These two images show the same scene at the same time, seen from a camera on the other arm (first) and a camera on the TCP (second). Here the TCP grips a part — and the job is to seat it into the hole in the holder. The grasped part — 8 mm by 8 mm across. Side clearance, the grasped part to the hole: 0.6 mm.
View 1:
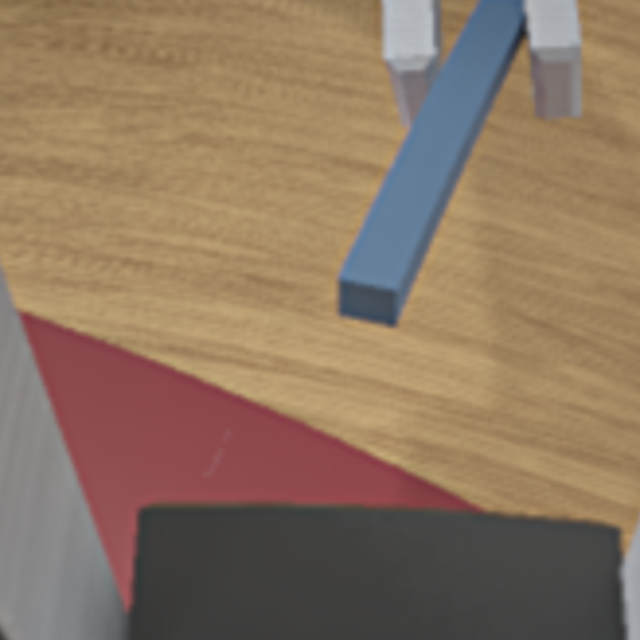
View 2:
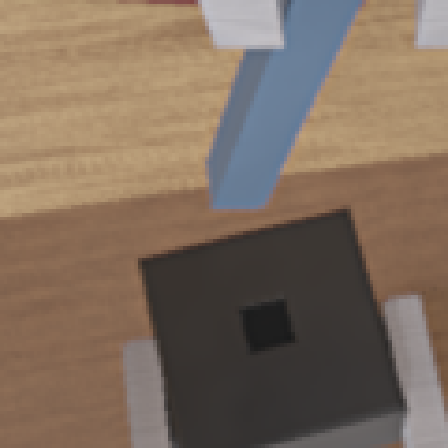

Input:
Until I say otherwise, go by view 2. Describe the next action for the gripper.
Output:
Swing the part's tail end 16.2 deg left, pivoting on its tip. Roll it 5.1 deg counterclockwise, as seen from its tail end. Move the part 7.0 mm toward the camera. Then push it straight in.
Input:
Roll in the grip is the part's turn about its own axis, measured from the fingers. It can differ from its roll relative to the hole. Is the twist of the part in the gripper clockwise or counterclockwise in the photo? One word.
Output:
counterclockwise
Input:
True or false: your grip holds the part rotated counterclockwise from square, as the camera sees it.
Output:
True
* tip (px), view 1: [366, 303]
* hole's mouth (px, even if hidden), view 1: [364, 603]
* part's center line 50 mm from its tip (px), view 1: [464, 94]
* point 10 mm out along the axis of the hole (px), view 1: [365, 524]
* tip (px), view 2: [234, 184]
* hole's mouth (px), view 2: [267, 325]
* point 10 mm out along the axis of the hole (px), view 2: [263, 308]
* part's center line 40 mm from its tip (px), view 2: [297, 31]
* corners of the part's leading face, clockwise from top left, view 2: [205, 161], [257, 160], [264, 207], [211, 209]
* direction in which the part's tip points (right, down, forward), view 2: [-0.35, 0.41, 0.84]
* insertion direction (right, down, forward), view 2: [-0.09, 0.37, 0.92]
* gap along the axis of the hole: 49.0 mm
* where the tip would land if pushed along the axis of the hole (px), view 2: [260, 290]
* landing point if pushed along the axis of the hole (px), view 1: [362, 629]
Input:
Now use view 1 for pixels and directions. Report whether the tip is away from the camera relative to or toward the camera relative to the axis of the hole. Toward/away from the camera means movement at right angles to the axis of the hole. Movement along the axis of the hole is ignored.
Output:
away
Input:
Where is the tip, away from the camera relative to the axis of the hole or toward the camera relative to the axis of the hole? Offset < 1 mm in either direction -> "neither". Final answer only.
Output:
away
